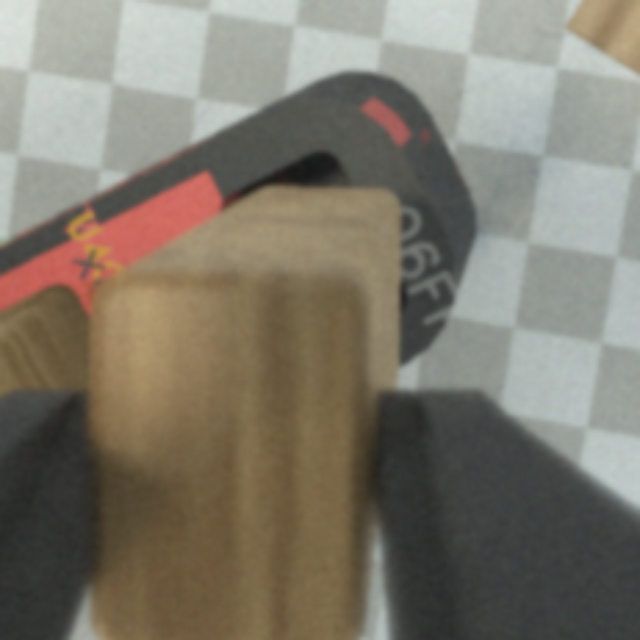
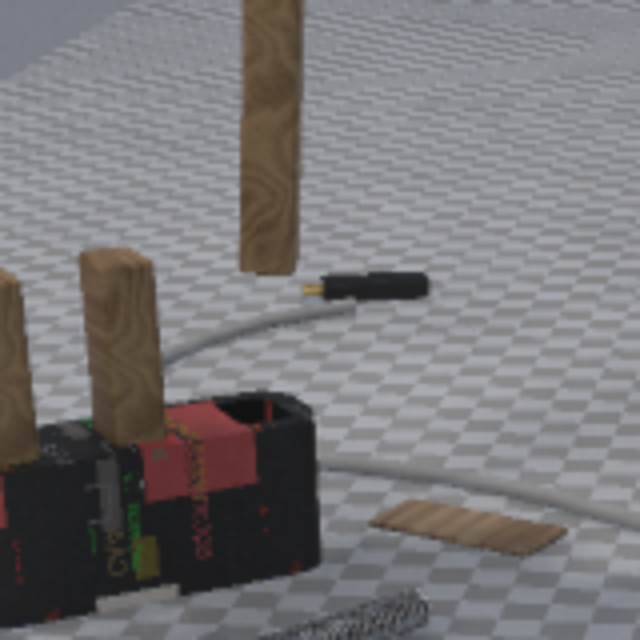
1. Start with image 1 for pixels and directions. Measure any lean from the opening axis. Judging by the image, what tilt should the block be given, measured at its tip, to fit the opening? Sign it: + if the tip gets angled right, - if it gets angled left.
4°
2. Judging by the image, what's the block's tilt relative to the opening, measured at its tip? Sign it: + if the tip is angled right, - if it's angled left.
-4°
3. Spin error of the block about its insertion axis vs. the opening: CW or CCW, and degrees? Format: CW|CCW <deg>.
CW 28
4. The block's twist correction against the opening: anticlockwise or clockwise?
The twist correction is anticlockwise.
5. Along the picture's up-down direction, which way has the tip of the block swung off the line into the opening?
Downward
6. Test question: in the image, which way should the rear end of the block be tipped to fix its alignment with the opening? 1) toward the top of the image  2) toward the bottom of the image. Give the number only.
2
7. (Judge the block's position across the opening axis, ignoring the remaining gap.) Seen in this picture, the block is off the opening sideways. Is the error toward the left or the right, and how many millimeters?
Toward the right, 5.9 mm
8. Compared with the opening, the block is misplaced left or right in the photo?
Right
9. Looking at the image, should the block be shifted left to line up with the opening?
Yes
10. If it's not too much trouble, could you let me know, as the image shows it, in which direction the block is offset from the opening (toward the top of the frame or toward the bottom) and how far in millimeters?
Toward the top of the frame, 2.7 mm
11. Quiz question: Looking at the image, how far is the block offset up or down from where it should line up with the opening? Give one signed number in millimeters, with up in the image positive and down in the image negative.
+2.7 mm
